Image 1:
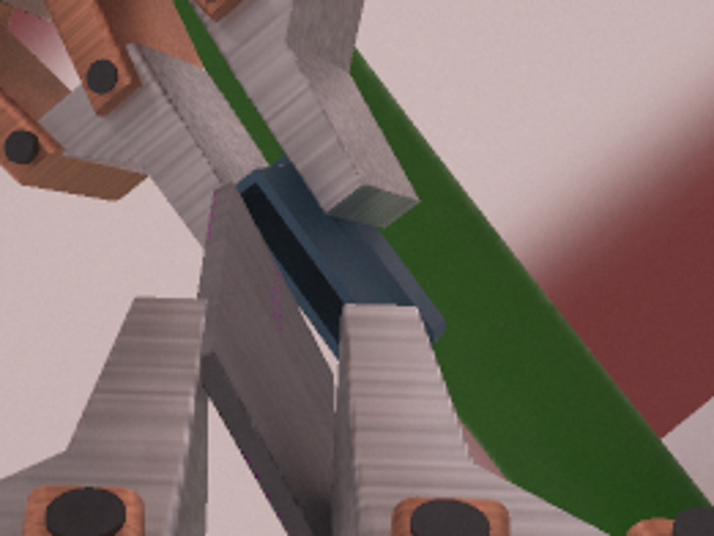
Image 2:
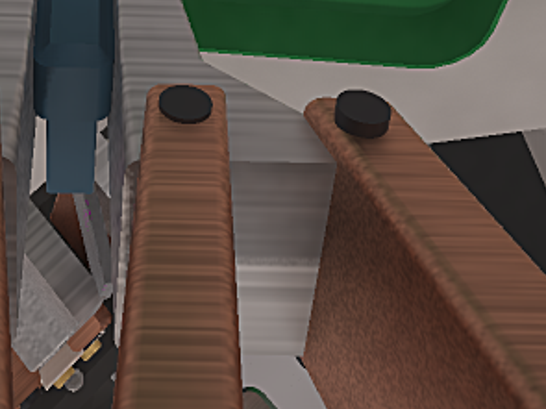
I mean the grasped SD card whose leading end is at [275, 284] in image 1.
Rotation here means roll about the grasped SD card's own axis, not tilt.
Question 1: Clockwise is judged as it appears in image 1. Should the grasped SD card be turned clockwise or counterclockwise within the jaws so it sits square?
Clockwise
